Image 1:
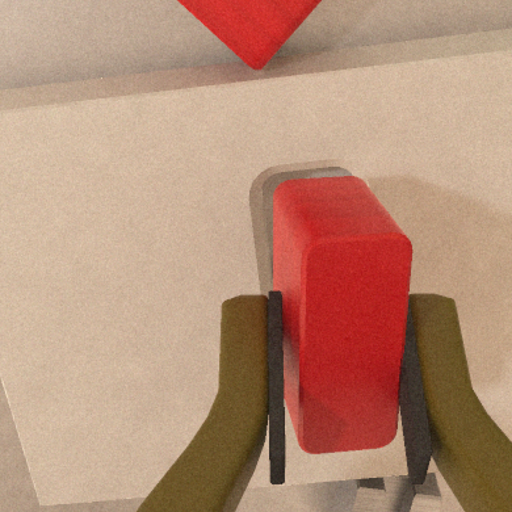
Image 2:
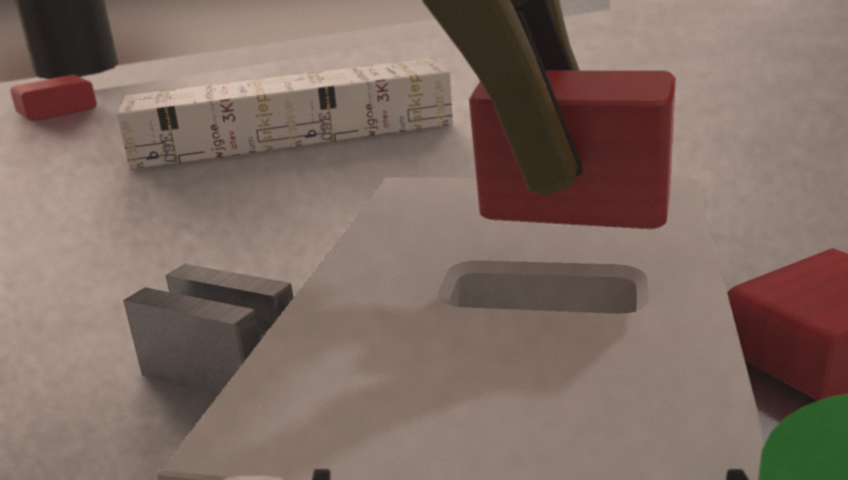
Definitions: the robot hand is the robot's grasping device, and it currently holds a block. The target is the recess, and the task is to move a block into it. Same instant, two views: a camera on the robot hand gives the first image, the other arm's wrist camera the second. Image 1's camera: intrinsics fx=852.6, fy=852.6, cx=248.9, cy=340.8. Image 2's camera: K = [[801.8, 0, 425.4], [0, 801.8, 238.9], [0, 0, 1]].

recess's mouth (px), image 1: (315,269)
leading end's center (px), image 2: (573,206)

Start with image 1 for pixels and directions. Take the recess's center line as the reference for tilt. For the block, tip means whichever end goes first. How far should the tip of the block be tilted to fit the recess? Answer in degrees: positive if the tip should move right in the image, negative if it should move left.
+8°

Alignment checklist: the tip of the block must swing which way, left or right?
right

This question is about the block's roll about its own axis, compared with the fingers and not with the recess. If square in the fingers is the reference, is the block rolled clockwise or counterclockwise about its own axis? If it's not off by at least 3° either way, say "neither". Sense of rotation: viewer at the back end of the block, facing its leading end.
neither
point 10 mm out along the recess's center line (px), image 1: (318,293)

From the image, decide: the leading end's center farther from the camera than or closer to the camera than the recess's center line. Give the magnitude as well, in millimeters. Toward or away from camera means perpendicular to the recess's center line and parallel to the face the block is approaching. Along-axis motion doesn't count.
6.1 mm closer

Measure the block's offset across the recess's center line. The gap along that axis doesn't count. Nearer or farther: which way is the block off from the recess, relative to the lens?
Nearer
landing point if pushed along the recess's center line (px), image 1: (312,238)
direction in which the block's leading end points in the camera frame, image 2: [0.12, 0.85, 0.52]
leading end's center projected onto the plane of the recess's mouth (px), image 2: (573,285)
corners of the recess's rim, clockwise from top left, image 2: (459,263), (636,269), (638,309), (444,301)

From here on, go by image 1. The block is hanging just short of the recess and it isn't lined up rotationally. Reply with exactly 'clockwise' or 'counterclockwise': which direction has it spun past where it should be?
clockwise

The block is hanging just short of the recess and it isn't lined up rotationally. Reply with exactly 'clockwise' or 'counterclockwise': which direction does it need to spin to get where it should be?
counterclockwise
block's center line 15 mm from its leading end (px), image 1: (338,321)
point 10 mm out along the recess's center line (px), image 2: (541,239)
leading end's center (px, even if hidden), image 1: (317,278)
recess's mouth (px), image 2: (542,284)

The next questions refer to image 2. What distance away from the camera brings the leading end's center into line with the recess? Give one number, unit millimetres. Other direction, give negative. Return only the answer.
+0.3
